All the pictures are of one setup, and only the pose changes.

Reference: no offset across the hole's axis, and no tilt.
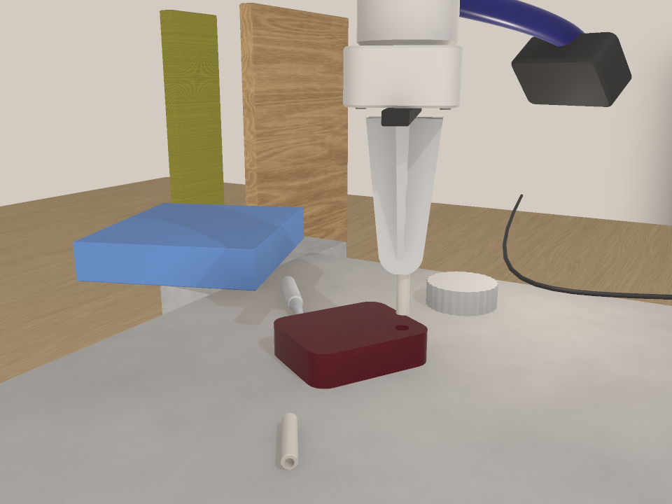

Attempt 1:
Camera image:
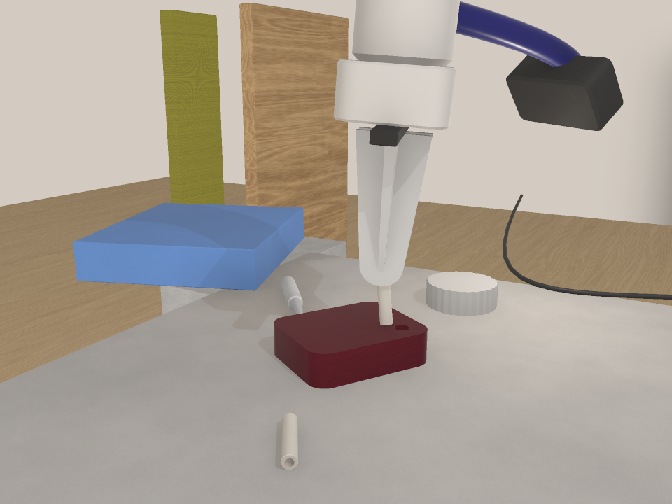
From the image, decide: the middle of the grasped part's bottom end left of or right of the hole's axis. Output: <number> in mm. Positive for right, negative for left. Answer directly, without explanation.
-7.7

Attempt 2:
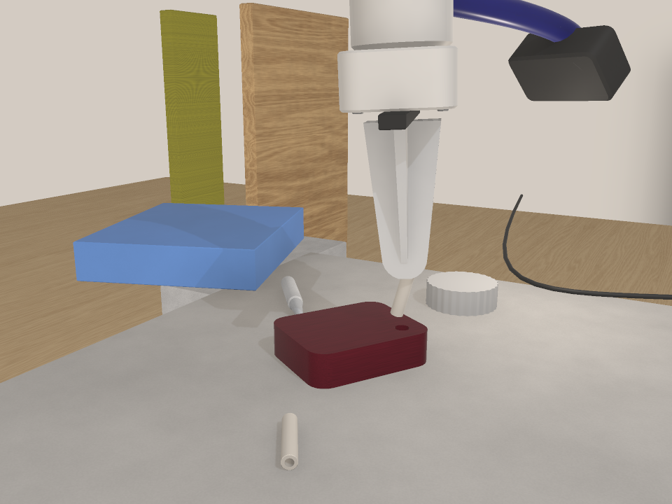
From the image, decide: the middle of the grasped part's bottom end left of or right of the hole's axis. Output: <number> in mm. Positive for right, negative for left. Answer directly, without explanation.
-2.8

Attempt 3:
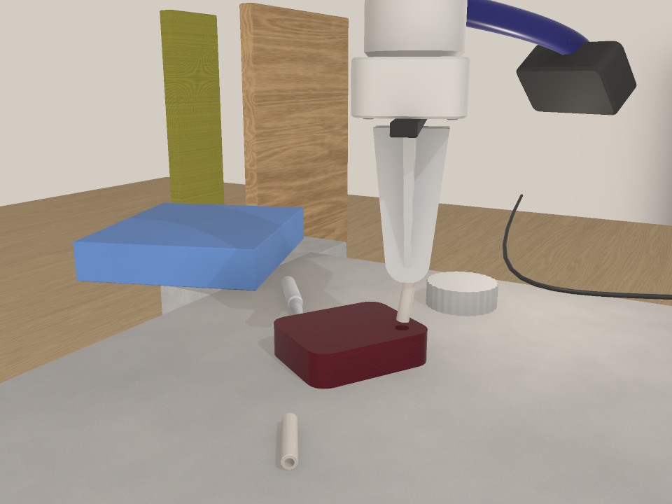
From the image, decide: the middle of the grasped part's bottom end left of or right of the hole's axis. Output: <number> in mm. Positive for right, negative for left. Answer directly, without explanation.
0.2
